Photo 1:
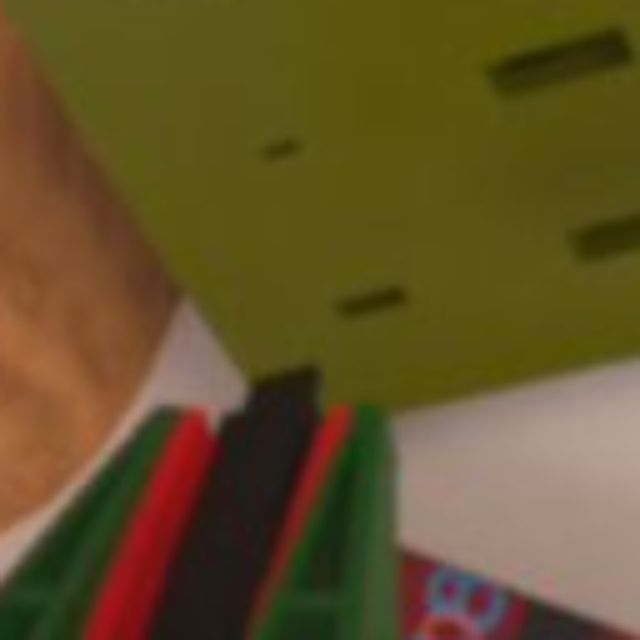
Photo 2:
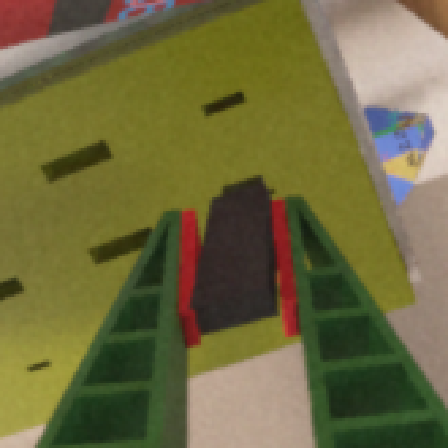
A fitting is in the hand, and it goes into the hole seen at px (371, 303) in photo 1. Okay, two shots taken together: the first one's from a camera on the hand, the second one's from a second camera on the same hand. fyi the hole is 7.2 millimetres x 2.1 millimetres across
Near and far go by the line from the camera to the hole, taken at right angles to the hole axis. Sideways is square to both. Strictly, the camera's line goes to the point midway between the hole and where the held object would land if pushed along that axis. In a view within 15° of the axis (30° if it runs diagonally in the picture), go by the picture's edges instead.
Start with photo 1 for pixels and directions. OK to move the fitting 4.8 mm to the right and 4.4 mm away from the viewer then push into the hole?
No. Swing the fitting's rear end 2.5° to the left, pivoting on its tip. Turn it 2.7° anticlockwise, as seen from its rear end. Then make that move, and slide it straight in.
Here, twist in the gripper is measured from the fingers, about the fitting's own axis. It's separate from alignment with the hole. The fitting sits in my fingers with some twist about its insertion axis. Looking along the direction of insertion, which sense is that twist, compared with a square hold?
Counterclockwise
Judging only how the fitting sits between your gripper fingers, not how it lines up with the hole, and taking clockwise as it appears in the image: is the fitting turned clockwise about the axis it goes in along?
No
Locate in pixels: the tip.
(287, 375)
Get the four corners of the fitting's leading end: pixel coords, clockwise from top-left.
(251, 378), (317, 361), (323, 372), (258, 389)
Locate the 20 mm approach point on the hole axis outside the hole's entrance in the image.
(320, 456)
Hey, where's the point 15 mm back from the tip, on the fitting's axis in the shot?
(249, 506)
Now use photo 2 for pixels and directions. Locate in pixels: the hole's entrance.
(223, 103)
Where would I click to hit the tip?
(243, 183)
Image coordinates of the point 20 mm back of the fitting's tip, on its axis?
(238, 255)
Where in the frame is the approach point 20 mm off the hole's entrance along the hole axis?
(223, 157)
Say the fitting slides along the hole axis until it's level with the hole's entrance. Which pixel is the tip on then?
(241, 136)
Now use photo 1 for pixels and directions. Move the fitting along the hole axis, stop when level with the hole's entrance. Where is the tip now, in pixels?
(334, 250)
